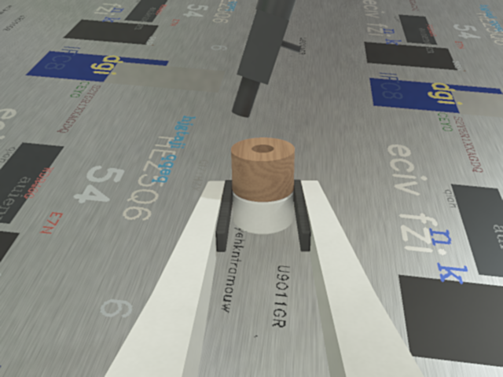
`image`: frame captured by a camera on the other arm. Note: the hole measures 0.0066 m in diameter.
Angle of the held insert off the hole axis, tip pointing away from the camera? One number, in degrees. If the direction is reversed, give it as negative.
-6
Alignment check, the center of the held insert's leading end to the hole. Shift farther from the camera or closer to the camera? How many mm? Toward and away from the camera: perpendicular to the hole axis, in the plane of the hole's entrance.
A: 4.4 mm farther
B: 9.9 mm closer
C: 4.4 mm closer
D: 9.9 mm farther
B
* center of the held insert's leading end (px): [240, 114]
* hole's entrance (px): [262, 148]
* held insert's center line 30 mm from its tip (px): [272, 14]
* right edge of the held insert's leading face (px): [249, 117]
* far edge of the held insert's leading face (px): [240, 112]
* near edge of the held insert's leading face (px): [240, 116]
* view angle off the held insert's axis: 79°
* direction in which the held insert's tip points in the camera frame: [-0.31, 0.89, 0.32]
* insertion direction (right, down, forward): [0.01, 0.90, 0.44]
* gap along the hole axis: 7.3 mm
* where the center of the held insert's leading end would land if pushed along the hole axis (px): [240, 137]
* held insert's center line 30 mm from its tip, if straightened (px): [237, 9]
